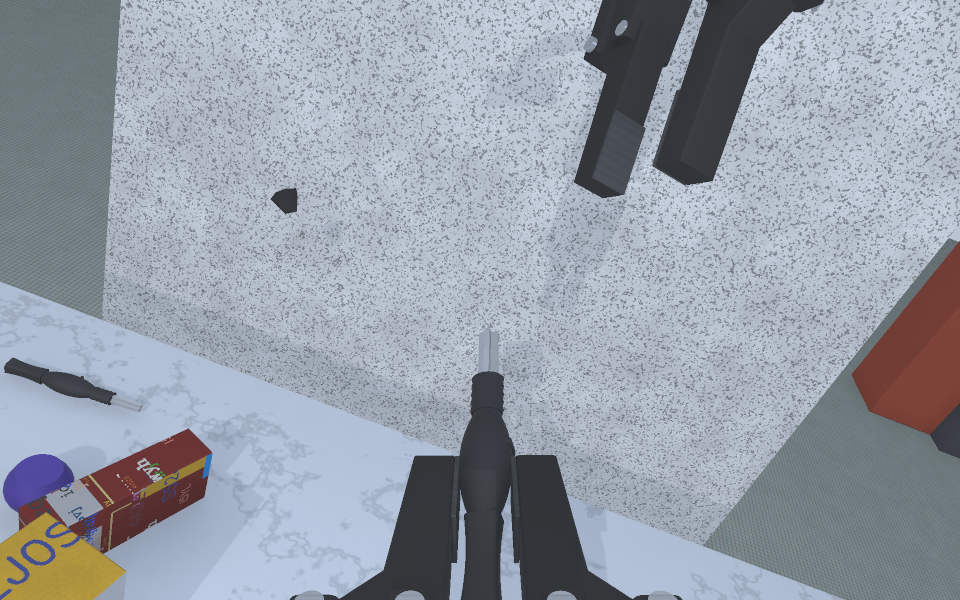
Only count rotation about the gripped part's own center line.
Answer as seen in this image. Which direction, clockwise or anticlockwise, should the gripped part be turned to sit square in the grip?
clockwise
